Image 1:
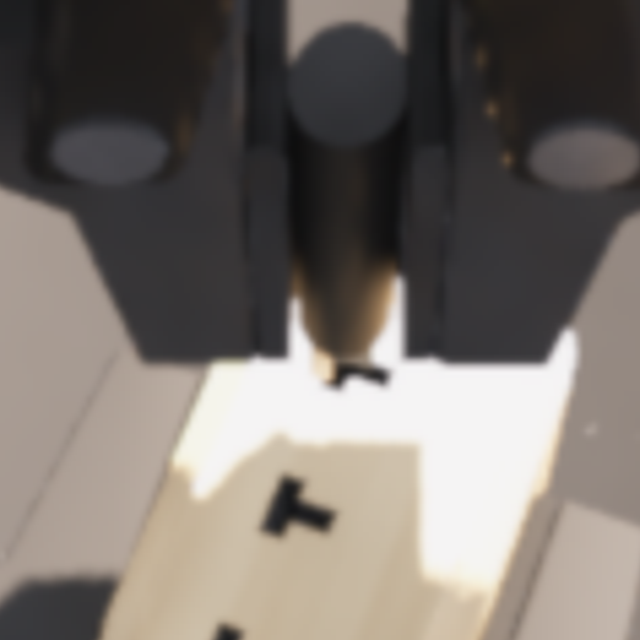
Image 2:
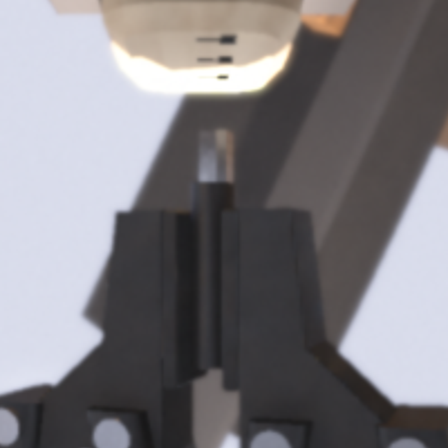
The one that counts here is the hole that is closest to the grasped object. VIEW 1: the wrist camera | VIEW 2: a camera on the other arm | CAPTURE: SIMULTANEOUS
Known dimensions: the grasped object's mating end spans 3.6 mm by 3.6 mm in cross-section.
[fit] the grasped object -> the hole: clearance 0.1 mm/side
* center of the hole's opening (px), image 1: (360, 369)
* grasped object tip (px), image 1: (343, 354)
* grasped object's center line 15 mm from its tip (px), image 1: (346, 224)
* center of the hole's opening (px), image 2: (213, 77)
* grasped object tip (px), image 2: (215, 131)
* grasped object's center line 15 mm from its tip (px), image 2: (214, 256)
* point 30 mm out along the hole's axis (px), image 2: (213, 319)
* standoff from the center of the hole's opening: 7 mm
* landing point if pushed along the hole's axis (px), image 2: (214, 72)
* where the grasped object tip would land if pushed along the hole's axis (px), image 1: (343, 407)
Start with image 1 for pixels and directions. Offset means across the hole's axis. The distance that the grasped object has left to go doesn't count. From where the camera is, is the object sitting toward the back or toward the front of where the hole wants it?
front
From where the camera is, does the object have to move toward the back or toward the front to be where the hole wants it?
back
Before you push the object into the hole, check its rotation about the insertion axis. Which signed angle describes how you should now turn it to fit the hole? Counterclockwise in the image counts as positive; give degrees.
-14°
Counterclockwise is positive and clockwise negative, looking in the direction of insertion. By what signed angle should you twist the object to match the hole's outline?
-14°
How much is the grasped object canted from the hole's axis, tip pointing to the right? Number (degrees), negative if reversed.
0
